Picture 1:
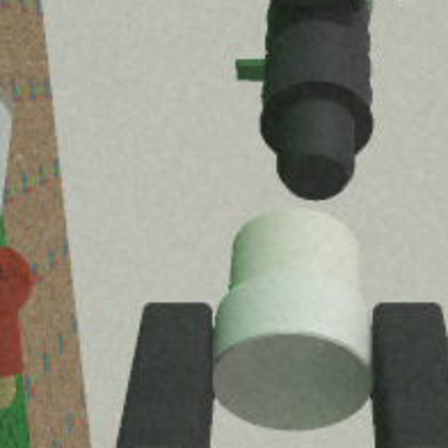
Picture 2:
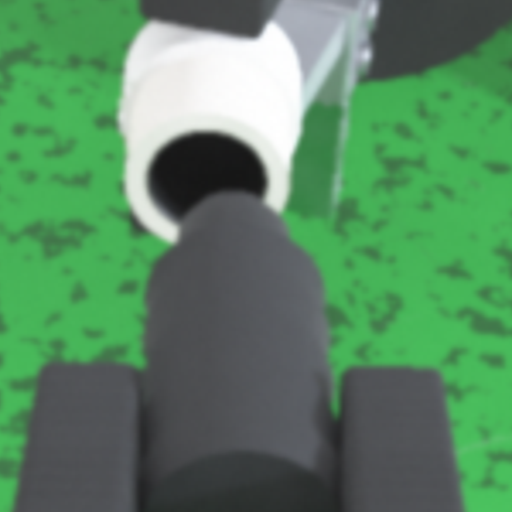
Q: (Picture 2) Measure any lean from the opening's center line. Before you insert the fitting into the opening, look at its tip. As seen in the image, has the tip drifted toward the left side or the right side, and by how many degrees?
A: The left side, 2 degrees
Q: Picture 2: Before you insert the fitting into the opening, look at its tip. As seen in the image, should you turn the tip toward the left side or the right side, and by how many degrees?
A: The right side, 2 degrees
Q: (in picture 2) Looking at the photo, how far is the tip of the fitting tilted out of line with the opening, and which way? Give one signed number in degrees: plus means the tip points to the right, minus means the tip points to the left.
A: -2°
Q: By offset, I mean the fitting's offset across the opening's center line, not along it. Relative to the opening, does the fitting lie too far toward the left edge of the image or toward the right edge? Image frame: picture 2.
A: It lies too far toward the right edge.
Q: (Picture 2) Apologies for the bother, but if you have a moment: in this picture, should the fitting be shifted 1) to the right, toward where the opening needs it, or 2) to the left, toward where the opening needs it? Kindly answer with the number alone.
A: 2
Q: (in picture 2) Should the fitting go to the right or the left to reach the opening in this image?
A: The left
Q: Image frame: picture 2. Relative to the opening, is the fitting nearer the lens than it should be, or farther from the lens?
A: Nearer
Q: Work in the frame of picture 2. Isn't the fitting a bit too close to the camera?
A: Yes
